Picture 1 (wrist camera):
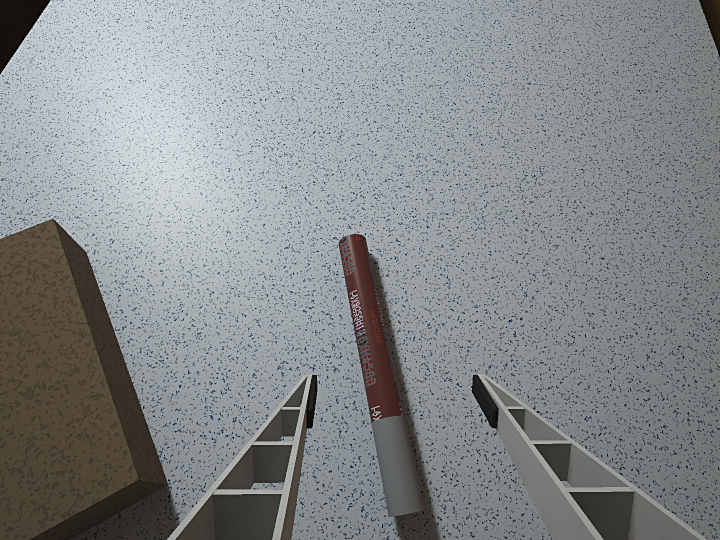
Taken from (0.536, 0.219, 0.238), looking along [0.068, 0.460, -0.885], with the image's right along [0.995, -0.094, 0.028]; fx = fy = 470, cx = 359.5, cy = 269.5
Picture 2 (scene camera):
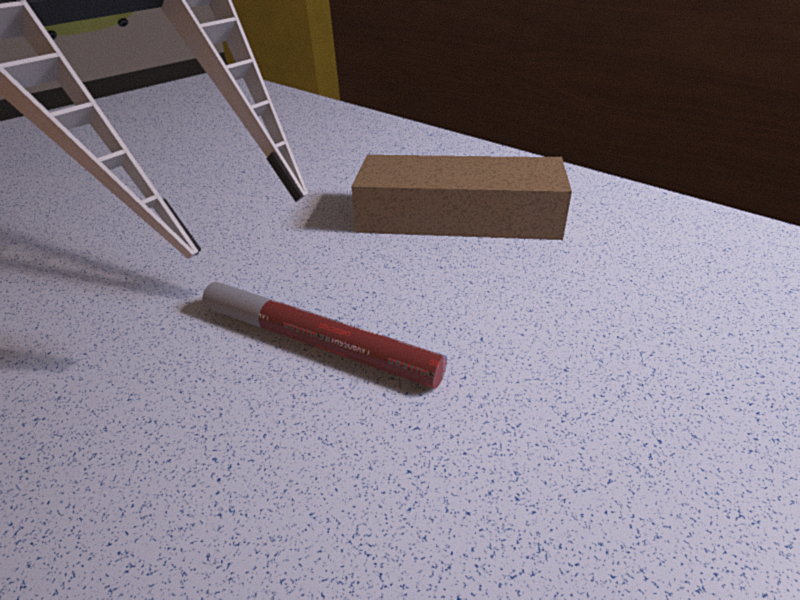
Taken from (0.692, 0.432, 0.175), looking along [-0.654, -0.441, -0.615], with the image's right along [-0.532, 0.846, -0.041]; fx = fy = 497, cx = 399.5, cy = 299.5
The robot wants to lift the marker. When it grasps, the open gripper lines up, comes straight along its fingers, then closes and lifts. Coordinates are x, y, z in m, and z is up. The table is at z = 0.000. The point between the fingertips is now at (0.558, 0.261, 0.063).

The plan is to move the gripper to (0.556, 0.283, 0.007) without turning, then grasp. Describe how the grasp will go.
It's held firmly, and lifts cleanly.

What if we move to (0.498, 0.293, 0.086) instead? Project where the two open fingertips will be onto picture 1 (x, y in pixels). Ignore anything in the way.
(138, 291) and (304, 292)

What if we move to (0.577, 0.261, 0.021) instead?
(364, 403) and (491, 402)

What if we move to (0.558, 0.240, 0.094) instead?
(315, 427) and (511, 427)

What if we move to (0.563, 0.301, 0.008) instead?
(329, 332) and (441, 332)

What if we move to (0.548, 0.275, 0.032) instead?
(297, 370) and (427, 370)
